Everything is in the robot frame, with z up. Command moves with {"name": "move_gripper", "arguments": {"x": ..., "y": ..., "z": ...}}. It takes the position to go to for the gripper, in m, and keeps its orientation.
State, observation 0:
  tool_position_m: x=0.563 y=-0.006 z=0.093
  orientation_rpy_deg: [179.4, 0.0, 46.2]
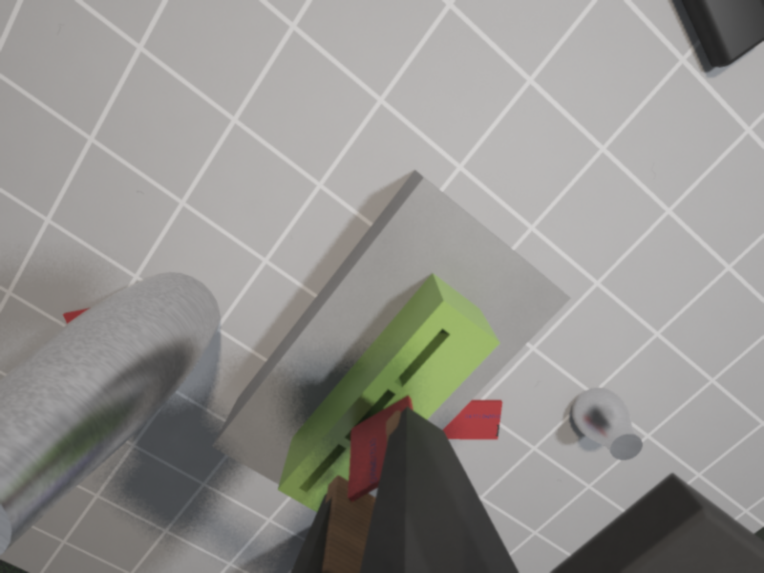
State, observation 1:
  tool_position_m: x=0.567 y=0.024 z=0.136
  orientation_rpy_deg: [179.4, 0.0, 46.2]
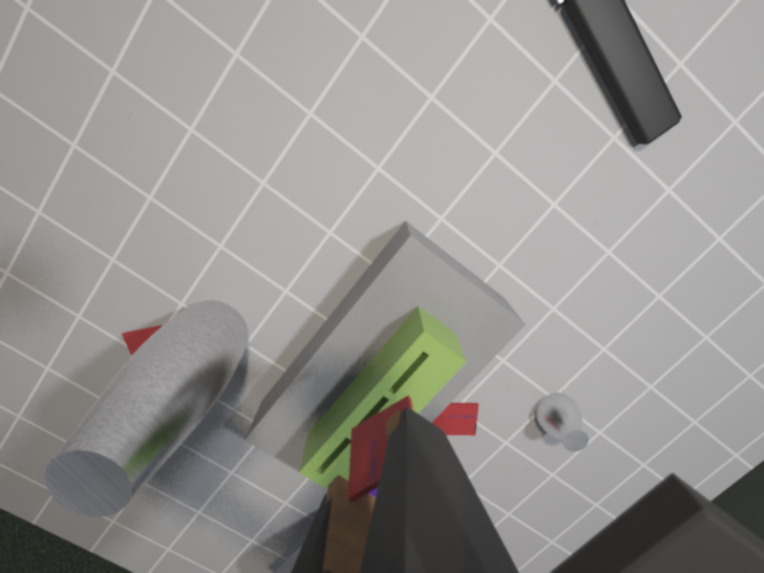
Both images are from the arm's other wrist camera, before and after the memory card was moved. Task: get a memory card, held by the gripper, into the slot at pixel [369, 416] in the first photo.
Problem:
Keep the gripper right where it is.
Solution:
{"name": "move_gripper", "arguments": {"x": 0.567, "y": 0.024, "z": 0.136}}
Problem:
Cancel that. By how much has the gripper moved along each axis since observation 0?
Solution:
x=0.004 y=0.030 z=0.043
